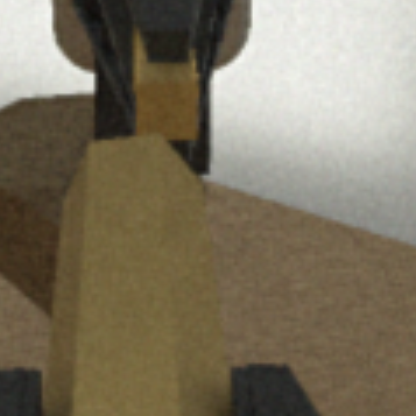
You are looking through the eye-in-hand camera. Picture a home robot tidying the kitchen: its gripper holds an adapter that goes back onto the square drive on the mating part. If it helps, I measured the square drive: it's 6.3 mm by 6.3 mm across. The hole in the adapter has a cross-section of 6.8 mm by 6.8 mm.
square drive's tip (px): [167, 111]
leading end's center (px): [132, 192]
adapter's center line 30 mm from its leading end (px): [135, 373]
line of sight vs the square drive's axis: 23.1 deg
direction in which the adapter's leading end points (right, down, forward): [-0.03, -0.25, 0.97]
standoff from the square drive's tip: 11.7 mm
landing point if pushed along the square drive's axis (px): [132, 140]
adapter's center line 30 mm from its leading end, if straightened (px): [135, 381]
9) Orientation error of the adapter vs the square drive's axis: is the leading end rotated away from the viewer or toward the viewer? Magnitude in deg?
away, 1.2 deg
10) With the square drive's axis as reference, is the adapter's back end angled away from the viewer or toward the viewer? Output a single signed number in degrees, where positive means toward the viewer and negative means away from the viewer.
1.2
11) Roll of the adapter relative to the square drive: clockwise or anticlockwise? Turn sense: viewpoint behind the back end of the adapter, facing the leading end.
clockwise
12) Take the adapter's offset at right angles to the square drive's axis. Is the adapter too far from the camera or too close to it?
Too far from the camera, by 3.1 mm.
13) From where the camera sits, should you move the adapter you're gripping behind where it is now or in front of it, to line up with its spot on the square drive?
In front
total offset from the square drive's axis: 4.8 mm
